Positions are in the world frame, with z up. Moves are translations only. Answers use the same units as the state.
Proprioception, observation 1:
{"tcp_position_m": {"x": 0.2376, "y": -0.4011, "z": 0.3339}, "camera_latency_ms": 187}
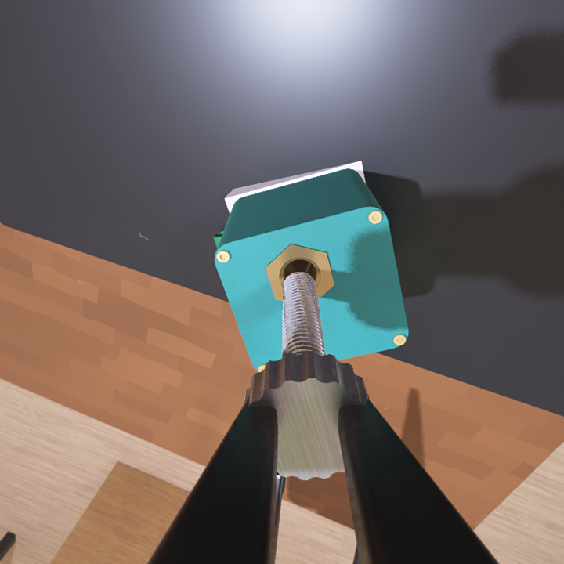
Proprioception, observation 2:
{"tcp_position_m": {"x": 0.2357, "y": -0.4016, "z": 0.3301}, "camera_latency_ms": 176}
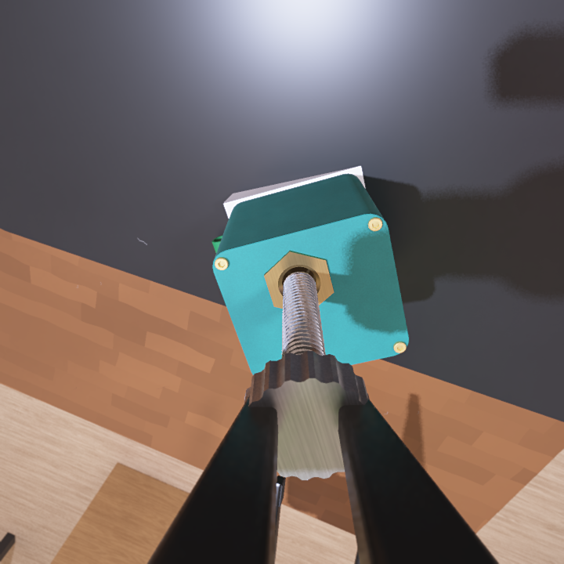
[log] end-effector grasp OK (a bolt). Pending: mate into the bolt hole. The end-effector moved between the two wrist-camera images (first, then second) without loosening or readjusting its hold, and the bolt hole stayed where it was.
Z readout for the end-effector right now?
0.3301
